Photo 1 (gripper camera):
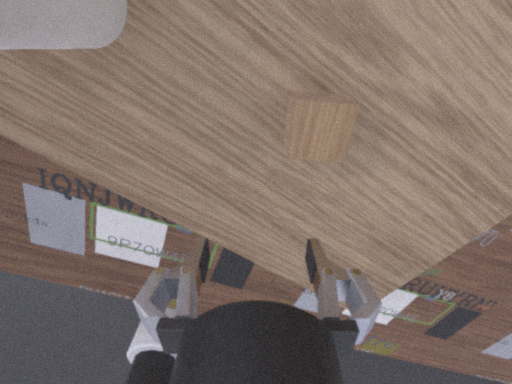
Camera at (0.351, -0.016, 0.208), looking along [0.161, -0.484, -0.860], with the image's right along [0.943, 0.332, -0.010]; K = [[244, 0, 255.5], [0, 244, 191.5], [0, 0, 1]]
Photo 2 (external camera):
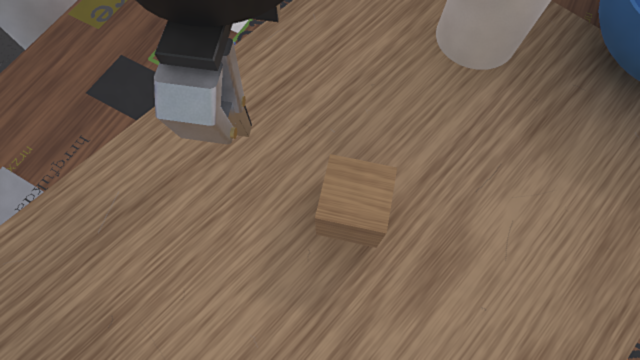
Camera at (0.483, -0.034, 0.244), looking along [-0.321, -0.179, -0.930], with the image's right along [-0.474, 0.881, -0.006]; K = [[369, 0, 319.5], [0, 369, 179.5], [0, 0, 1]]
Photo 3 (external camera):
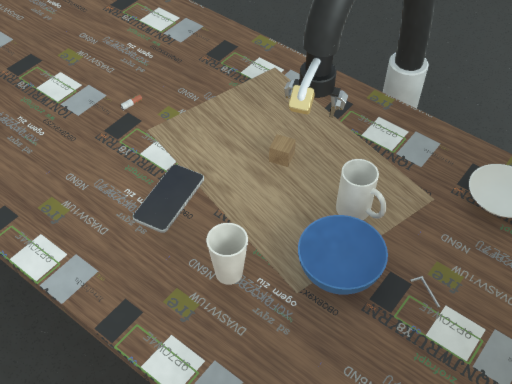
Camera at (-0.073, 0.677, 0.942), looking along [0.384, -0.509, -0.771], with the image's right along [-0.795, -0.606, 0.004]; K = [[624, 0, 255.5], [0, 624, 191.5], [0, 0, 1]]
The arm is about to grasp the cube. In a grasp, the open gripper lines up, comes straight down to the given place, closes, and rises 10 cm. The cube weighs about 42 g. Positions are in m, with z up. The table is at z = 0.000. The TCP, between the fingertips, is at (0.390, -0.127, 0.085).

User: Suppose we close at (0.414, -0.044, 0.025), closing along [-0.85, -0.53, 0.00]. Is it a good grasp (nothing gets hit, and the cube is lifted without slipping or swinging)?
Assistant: Yes.
